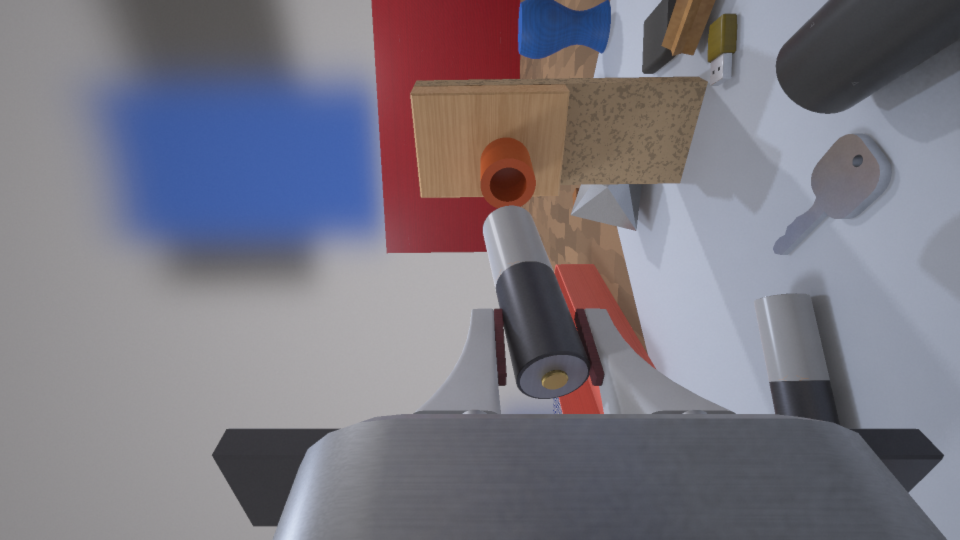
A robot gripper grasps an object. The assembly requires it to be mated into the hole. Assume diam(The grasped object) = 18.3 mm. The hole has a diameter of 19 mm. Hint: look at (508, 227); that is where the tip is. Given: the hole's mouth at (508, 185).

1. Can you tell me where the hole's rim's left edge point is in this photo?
(489, 187)

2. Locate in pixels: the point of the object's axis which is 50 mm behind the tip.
(539, 331)

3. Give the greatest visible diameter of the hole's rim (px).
37 px

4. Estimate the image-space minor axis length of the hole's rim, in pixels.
34 px

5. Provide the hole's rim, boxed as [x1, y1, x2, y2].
[489, 167, 526, 201]

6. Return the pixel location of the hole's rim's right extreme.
(526, 182)

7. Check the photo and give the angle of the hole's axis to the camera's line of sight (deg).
25°

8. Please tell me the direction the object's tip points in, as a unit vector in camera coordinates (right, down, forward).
[-0.12, -0.63, 0.77]

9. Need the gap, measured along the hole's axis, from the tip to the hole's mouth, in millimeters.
71.7 mm

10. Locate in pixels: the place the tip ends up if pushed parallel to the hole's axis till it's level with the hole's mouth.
(500, 153)

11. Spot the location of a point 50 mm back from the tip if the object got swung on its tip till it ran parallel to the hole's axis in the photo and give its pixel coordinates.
(518, 324)

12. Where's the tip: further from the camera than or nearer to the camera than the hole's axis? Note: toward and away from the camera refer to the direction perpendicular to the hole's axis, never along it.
nearer

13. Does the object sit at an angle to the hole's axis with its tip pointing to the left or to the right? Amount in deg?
left, 6°

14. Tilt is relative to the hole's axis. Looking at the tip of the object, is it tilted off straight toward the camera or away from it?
Toward
